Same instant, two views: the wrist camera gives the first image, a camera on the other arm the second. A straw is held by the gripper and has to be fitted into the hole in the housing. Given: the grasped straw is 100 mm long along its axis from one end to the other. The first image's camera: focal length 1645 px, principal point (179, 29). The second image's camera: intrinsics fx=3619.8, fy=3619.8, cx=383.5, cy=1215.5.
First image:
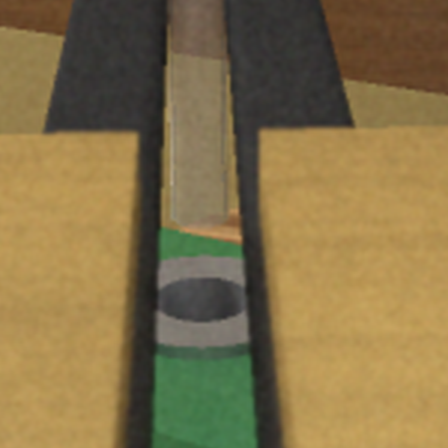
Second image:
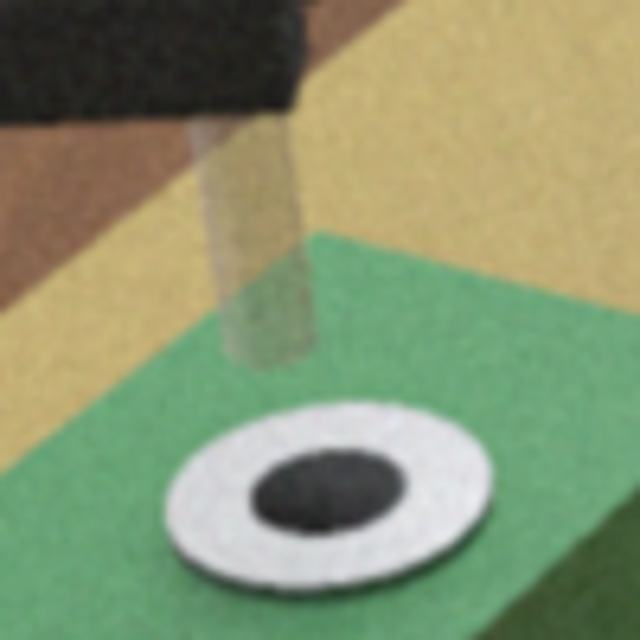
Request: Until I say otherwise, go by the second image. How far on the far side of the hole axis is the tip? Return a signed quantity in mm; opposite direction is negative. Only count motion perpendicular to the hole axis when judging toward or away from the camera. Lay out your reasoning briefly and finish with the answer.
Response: The second image: tip at (272, 345), hole at (328, 491)
The first image: tip at (200, 216), hole at (202, 299)
Let g be the gap along the axis, d the offset away from the second image's camera, and s the offset to the right in the second image
s ≈ -2.5 mm
In the second image it looks 10.6 mm out along the axis: 0.85 g + 0.53 d = 10.6
In the first image it looks -0.1 mm across the axis (right is positive): -0.98 d - 0.19 s = -0.1
Solving: g = 12.1 mm, d = 0.6 mm
Answer: +0.6
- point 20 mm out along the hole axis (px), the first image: (199, 146)
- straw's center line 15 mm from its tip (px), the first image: (198, 97)
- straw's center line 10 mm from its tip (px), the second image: (253, 217)
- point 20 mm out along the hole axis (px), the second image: (294, 244)
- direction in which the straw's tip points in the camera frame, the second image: [0.11, 0.72, 0.68]
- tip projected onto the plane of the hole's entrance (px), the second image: (293, 492)
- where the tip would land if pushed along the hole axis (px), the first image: (201, 308)

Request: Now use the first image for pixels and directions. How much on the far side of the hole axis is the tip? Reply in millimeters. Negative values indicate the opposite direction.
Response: -2.6
